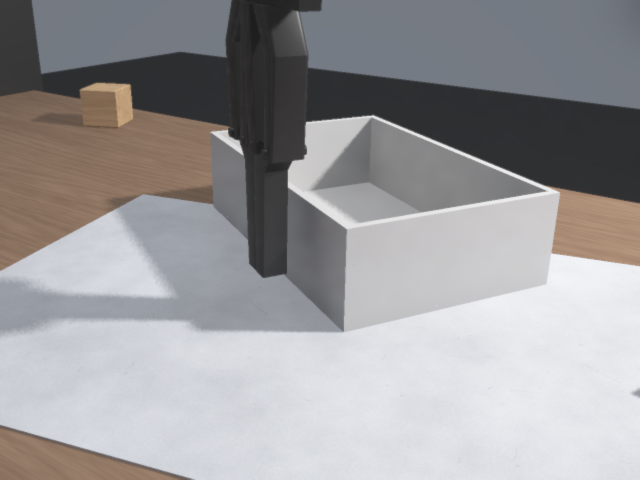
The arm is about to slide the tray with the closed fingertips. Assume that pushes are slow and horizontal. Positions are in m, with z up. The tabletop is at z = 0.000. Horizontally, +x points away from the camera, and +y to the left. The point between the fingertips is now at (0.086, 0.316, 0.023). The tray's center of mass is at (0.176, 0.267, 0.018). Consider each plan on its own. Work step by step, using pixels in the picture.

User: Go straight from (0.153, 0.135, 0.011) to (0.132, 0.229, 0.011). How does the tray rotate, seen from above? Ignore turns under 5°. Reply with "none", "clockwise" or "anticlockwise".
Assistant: Center of mass: (361, 213)
Path: (597, 242) to (434, 255)
Looking along the push, its line passes 0.051 m left of the center of mass.
Pushing on the left turns it clockwise.
Answer: clockwise

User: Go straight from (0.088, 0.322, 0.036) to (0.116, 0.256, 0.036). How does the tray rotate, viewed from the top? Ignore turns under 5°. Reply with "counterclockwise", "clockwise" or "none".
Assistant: Center of mass: (361, 213)
Path: (253, 239) to (389, 220)
Looking along the push, its line passes 0.059 m right of the center of mass.
Pushing on the right turns it counterclockwise.
Answer: counterclockwise

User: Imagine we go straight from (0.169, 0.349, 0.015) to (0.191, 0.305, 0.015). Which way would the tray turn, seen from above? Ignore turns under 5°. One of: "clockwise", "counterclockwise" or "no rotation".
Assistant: Center of mass: (361, 213)
Path: (219, 220) to (297, 208)
Looking along the push, its line passes 0.030 m left of the center of mass.
Pushing on the left turns it clockwise.
Answer: clockwise

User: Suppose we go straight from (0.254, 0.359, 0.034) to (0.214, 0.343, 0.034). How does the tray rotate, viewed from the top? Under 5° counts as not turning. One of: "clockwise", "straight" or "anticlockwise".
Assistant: Center of mass: (361, 213)
Path: (220, 148) to (238, 166)
Looking along the push, its line passes 0.057 m right of the center of mass.
Pushing on the right turns it counterclockwise.
Answer: anticlockwise

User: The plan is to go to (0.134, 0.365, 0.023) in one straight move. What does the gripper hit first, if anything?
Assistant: Path of the gripper's tip: (267, 268) to (182, 229)
Height above the table: 0.023 m to 0.023 m
Nothing is in the way.
Answer: Nothing

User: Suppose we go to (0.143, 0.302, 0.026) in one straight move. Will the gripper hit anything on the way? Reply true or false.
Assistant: Path of the gripper's tip: (267, 268) to (300, 219)
Height above the table: 0.023 m to 0.026 m
After 0.026 m, a finger hits the tray at (305, 199).
Answer: true

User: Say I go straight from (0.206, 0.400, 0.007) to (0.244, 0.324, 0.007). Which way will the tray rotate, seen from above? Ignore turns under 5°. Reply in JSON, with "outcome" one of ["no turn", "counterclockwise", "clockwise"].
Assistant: Center of mass: (361, 213)
Path: (146, 209) to (271, 192)
Looking along the push, its line passes 0.086 m left of the center of mass.
Pushing on the left turns it clockwise.
Answer: {"outcome": "clockwise"}
